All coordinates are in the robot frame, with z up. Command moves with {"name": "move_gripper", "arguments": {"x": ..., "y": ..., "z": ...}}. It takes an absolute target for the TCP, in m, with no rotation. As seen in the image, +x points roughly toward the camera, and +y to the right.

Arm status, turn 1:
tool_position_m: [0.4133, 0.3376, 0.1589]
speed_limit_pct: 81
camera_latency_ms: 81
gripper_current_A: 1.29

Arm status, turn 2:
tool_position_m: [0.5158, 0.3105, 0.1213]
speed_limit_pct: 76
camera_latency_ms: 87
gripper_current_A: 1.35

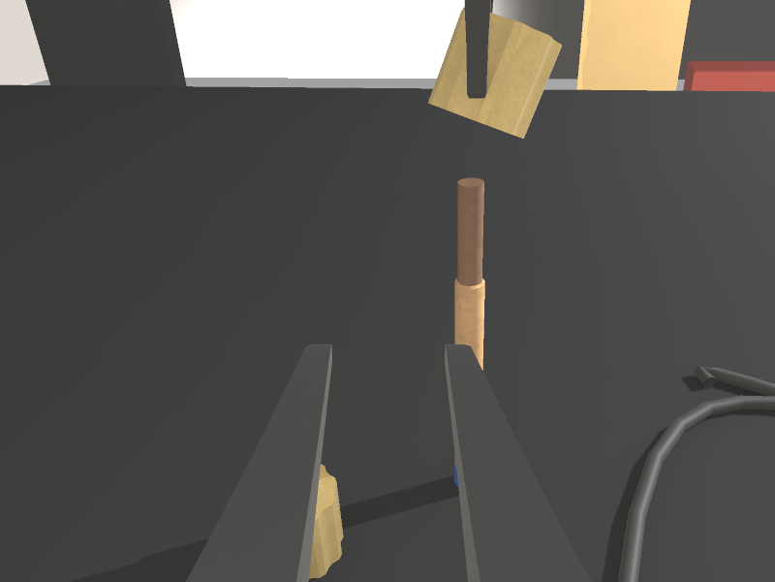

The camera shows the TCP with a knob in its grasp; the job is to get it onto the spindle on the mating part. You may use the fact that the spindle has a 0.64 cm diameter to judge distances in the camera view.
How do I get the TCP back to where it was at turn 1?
{"name": "move_gripper", "arguments": {"x": 0.4133, "y": 0.3376, "z": 0.1589}}
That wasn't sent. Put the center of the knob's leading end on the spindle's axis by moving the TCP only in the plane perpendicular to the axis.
{"name": "move_gripper", "arguments": {"x": 0.5201, "y": 0.3090, "z": 0.1213}}
